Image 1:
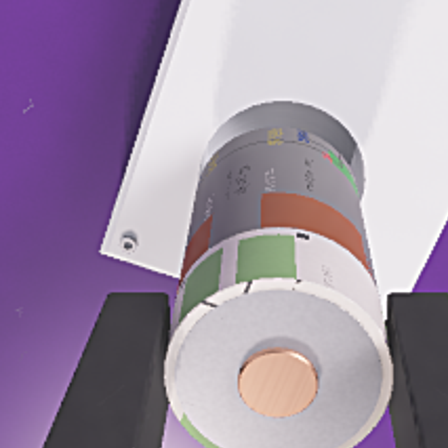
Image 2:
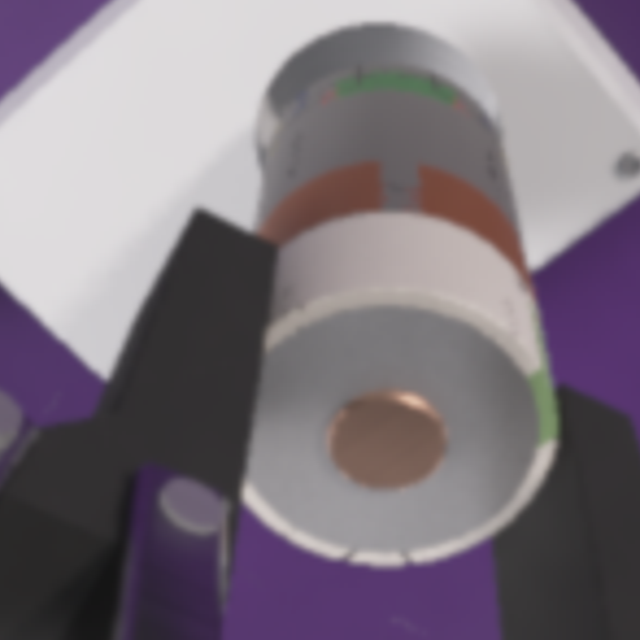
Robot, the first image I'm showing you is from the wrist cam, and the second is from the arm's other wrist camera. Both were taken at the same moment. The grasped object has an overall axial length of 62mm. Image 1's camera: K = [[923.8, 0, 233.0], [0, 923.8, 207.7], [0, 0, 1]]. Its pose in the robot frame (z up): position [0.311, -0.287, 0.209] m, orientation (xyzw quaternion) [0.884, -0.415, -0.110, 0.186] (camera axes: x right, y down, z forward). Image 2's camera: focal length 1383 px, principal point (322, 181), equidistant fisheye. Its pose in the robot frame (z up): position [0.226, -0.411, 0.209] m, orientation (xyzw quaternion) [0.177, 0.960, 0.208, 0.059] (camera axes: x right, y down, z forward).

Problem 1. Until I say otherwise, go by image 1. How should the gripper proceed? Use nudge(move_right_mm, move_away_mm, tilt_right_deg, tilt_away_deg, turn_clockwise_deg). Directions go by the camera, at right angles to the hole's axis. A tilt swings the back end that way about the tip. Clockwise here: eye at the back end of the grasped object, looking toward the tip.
nudge(1.2, -0.1, 0, 0, 0)

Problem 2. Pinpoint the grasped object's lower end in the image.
(276, 202)

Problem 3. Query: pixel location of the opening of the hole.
(281, 180)

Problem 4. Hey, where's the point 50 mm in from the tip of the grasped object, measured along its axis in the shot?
(277, 338)

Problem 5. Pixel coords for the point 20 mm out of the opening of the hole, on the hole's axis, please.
(282, 220)

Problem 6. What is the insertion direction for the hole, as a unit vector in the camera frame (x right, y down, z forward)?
[0.04, -0.42, 0.91]

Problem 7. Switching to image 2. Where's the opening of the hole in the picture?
(378, 139)

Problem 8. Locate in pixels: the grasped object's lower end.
(386, 176)

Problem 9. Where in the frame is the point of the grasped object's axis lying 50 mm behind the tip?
(387, 376)

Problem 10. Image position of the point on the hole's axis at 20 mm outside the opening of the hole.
(378, 200)

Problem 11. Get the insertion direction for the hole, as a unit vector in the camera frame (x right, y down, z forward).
[0.04, -0.42, 0.91]

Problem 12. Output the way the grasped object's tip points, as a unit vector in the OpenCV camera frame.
[0.04, -0.42, 0.91]

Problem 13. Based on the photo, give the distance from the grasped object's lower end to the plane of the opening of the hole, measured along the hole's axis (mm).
11.4 mm

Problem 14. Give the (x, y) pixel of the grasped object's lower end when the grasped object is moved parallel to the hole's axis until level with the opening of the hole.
(385, 143)

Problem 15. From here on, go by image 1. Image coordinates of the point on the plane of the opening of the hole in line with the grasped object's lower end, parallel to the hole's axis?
(276, 180)
